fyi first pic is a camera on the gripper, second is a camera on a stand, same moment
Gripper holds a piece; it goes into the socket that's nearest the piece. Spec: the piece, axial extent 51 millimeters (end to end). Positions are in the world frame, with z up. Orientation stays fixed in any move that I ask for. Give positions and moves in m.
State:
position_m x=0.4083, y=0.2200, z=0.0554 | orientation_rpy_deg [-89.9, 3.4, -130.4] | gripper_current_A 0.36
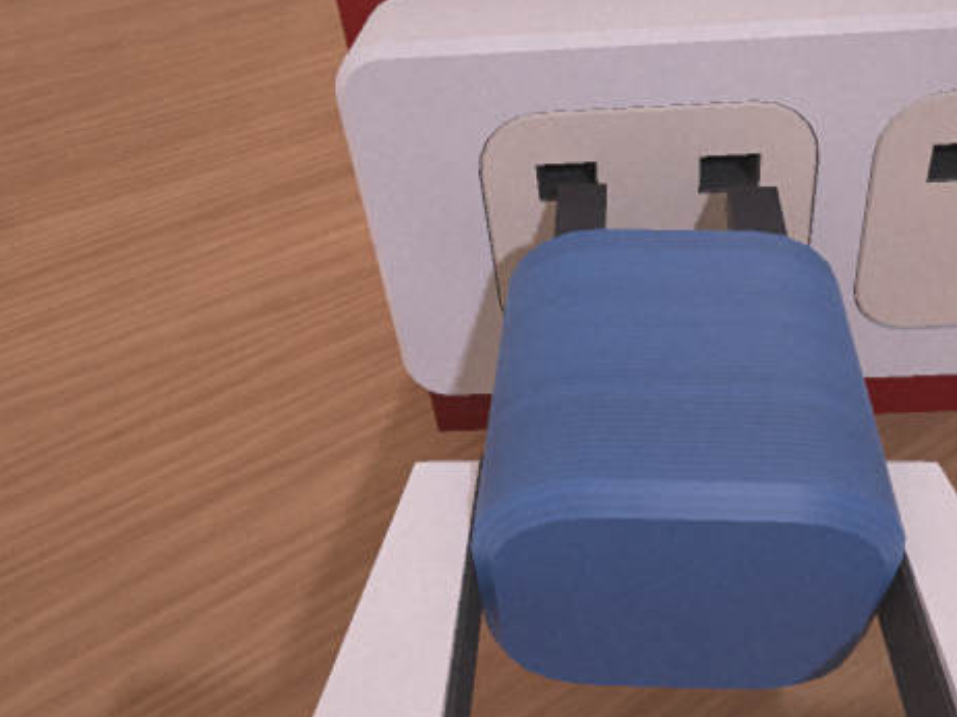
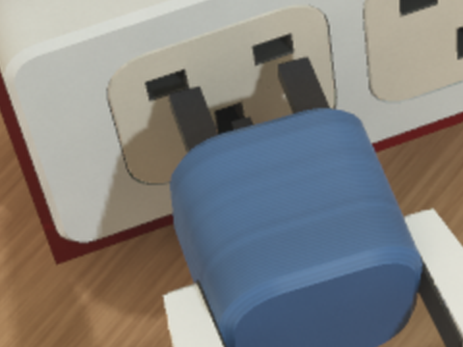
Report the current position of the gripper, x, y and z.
x=0.4083, y=0.2200, z=0.0554
